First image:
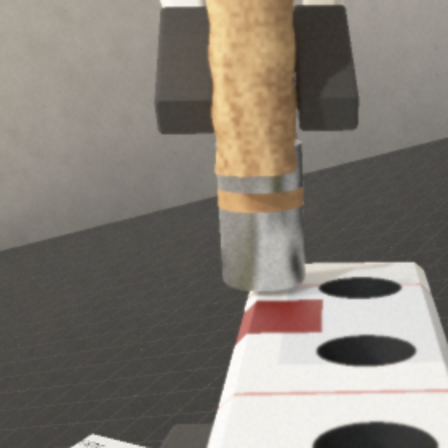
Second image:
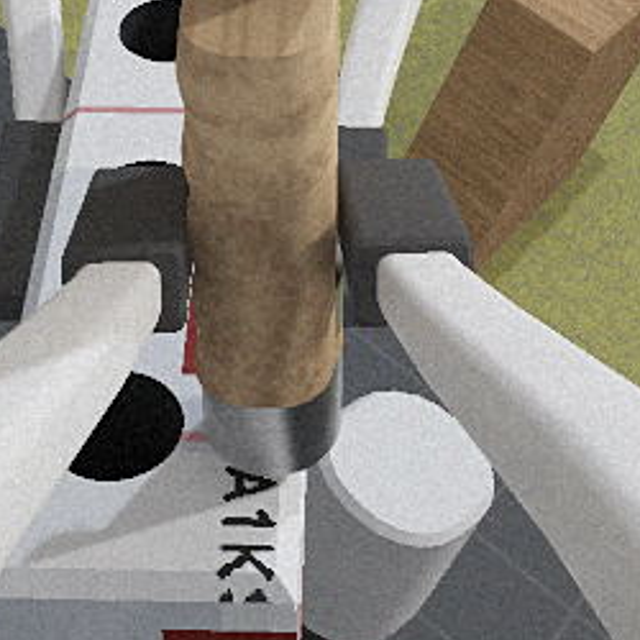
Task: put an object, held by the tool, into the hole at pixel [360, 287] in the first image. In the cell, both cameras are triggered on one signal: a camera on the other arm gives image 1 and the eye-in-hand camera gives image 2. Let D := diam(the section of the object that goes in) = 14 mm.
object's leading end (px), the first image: (264, 281)
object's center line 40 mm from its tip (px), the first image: (253, 34)
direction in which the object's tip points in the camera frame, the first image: [0.01, 0.94, 0.35]
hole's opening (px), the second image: (114, 424)
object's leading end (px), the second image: (272, 423)
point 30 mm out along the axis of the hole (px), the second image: (89, 214)
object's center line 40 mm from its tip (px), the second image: (265, 128)
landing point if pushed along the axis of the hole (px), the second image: (272, 431)
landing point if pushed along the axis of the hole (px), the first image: (264, 288)
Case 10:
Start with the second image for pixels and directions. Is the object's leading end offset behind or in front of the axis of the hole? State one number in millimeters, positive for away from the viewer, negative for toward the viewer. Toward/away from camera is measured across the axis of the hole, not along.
-2.7
